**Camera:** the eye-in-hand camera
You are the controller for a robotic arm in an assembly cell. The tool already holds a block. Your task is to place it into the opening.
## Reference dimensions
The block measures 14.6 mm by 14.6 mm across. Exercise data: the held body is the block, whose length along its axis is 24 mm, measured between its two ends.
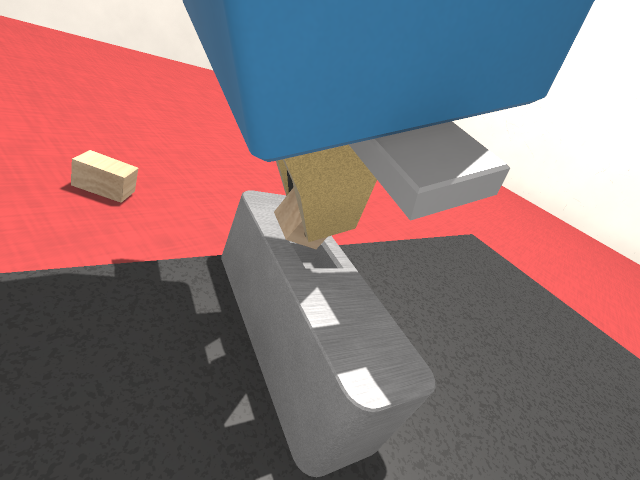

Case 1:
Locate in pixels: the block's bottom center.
(294, 231)
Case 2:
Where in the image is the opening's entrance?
(315, 253)
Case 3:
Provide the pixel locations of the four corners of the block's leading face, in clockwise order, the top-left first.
(273, 212), (302, 223), (315, 249), (285, 240)
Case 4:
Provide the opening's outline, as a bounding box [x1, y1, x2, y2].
[291, 240, 339, 266]
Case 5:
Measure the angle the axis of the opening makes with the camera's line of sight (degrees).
59 degrees
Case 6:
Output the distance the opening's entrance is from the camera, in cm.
13.6 cm
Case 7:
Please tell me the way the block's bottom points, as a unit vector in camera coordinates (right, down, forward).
[-0.62, 0.68, 0.39]
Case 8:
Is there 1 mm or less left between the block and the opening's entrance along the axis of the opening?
No
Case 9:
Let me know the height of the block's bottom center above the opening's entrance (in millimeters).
9.7 mm
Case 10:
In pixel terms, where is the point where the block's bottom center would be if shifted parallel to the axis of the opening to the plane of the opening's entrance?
(285, 251)
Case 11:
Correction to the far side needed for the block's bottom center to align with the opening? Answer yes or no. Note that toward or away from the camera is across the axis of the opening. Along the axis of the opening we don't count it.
Yes
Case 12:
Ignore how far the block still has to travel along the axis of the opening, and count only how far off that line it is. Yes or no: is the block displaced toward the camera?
Yes
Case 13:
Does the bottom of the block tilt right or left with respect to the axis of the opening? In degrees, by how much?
Left, 15 degrees
